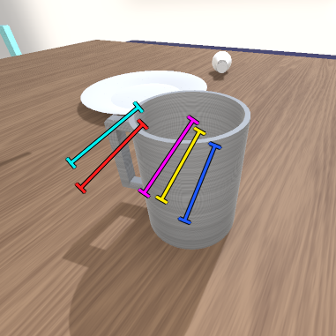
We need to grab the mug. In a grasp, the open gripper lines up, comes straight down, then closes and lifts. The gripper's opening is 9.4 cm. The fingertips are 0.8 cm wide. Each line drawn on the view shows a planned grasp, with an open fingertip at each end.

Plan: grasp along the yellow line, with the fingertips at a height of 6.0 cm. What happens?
It's held firmly, and lifts cleanly.
